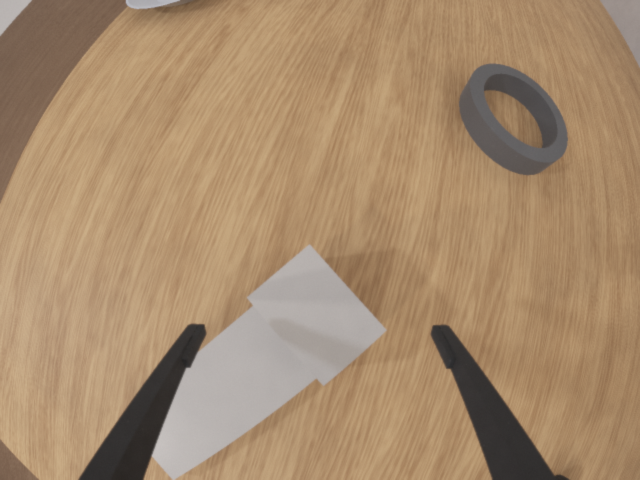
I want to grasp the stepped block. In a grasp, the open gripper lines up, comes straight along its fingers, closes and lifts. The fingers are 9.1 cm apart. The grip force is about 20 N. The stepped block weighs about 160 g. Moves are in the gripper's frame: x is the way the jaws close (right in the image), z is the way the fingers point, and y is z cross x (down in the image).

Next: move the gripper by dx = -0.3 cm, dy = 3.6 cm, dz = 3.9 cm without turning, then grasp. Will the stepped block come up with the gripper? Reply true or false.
false

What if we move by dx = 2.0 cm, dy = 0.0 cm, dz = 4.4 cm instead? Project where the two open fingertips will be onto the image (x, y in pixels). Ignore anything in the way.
(268, 278) and (439, 277)

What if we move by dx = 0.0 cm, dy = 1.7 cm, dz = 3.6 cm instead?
(232, 312) and (404, 313)

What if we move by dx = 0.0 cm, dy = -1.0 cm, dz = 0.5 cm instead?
(205, 302) and (432, 303)

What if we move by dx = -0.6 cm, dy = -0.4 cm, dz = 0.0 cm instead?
(189, 319) and (418, 322)
